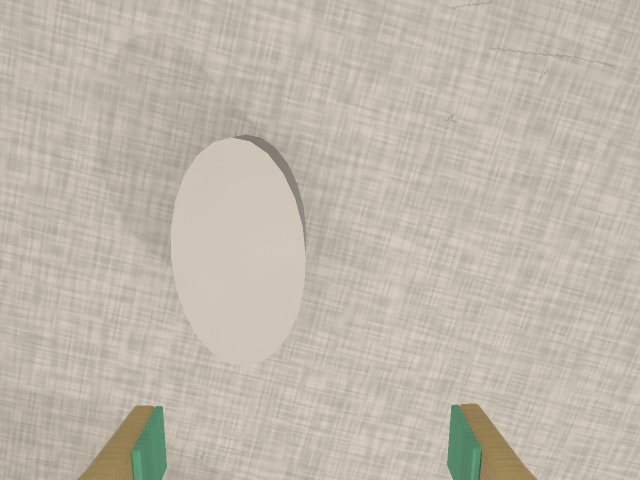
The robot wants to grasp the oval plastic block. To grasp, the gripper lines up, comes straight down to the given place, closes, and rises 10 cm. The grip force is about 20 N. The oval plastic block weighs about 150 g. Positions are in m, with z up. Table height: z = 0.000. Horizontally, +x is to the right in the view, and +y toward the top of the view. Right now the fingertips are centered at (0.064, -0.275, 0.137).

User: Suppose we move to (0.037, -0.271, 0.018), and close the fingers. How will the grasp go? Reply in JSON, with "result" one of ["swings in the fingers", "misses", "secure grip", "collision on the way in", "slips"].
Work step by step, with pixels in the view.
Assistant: Open fingertips: (176, 269) and (318, 269)
Their height above the table: 0.018 m
Way in: clear.
The fingers overlap it by 0.027 m from their tips.
Width at the pads: 0.051 m
Once gripped, the pads press on it about 5° from head-on.
Weight: about 150 g
Center of mass: (245, 244), 0.013 m horizontally from the middle of where it's gripped
The pads can hold that.
Answer: {"result": "secure grip"}

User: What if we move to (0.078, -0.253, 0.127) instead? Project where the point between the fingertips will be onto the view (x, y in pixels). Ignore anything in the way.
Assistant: (367, 325)

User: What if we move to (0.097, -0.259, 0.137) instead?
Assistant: (457, 368)

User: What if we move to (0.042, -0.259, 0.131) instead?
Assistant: (210, 359)

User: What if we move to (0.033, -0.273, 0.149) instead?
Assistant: (151, 461)

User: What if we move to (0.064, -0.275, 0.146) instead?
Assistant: (307, 461)

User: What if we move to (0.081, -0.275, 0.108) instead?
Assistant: (365, 371)

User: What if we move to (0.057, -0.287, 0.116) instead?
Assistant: (281, 427)
